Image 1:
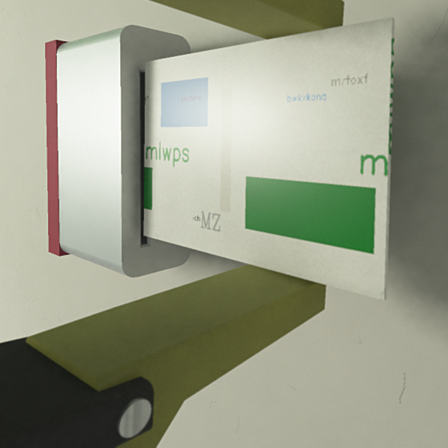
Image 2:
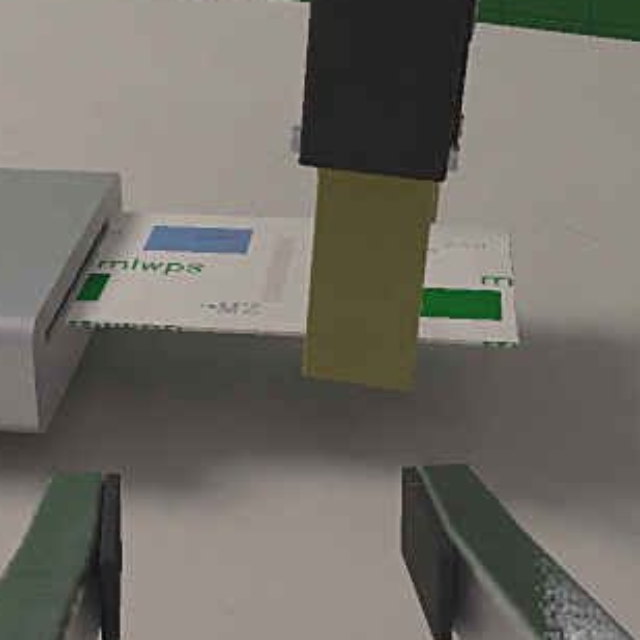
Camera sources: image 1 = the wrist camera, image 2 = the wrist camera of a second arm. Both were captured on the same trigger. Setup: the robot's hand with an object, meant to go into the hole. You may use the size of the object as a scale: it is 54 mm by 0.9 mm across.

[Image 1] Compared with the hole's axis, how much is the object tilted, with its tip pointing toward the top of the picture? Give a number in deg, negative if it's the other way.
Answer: 0
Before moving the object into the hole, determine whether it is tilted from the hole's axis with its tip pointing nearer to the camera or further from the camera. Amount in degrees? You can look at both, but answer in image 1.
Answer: 0°
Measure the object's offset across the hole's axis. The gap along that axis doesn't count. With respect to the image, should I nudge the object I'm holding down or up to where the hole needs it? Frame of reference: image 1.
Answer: down
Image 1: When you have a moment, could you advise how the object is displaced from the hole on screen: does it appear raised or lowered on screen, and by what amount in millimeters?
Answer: Raised, 3.1 mm
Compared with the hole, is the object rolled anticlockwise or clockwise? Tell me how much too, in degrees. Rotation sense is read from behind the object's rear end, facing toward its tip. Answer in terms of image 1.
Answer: clockwise, 1°
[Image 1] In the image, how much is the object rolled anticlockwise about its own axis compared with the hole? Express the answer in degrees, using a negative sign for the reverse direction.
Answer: -1
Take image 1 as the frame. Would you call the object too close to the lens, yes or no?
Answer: Yes
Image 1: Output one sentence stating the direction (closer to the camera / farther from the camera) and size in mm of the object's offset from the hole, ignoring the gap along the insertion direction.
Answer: The object is 1.4 mm closer to the camera.
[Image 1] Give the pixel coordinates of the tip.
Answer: (145, 149)
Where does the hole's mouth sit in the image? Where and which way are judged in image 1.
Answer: (144, 159)
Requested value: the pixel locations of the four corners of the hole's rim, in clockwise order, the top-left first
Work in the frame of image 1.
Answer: (141, 72), (147, 72), (148, 243), (142, 244)
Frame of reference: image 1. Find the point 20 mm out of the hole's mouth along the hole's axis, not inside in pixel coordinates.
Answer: (182, 161)
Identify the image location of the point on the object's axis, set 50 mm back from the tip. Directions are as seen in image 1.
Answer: (257, 154)
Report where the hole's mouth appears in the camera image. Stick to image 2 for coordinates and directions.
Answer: (80, 274)
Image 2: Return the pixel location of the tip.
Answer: (95, 263)
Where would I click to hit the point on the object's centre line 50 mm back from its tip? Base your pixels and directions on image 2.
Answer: (333, 273)
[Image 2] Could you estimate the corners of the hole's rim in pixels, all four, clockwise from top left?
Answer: (108, 217), (109, 225), (47, 342), (47, 333)
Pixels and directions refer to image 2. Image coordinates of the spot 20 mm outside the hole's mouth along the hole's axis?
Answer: (174, 279)
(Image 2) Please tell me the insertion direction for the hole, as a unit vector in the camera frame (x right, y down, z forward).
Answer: [-0.98, -0.04, 0.18]
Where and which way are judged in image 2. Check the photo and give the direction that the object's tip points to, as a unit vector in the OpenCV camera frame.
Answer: [-0.98, -0.03, 0.18]
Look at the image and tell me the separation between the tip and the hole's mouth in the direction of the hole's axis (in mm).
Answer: 2.4 mm
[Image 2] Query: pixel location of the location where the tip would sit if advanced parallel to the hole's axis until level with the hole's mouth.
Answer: (83, 263)
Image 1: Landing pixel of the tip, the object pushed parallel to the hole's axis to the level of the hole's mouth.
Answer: (141, 149)
